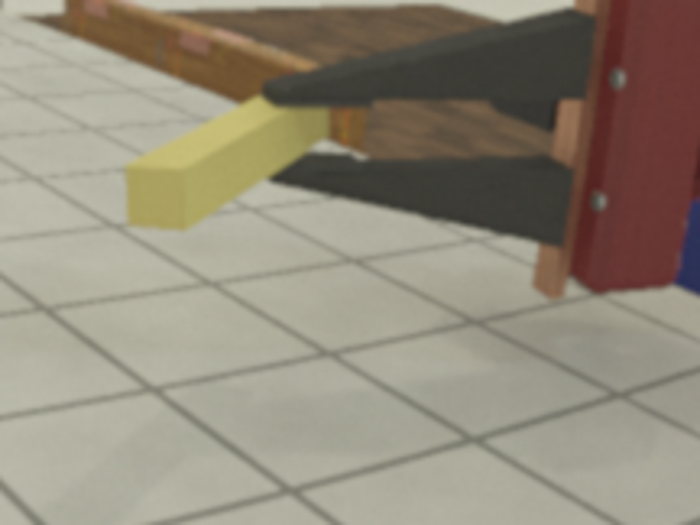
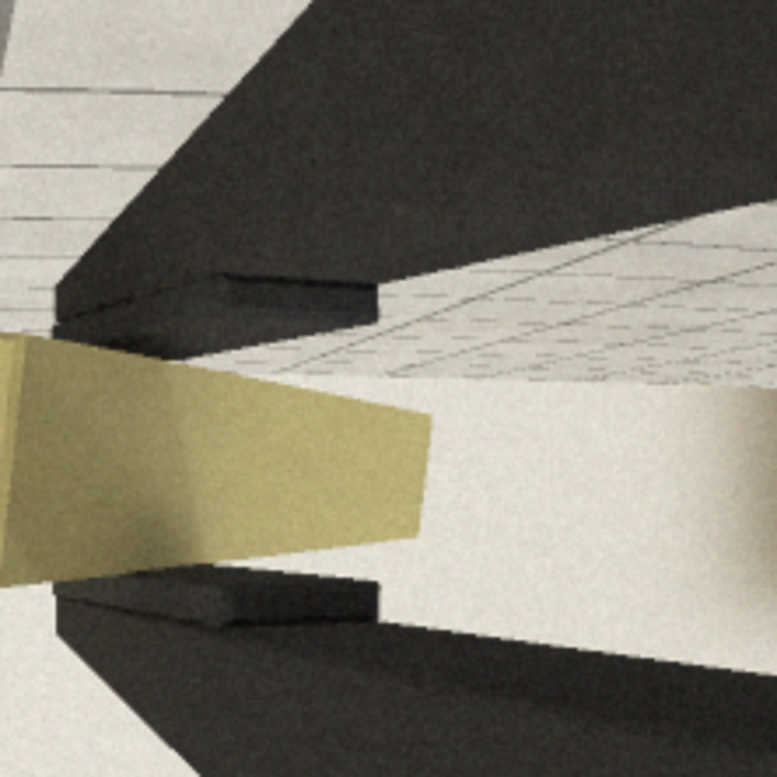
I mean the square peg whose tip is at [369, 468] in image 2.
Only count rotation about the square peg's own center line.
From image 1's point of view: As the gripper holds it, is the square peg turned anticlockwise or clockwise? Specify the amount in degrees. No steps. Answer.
anticlockwise, 7°
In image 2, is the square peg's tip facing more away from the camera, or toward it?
away
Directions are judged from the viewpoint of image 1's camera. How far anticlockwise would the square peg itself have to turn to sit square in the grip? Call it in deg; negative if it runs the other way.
-7
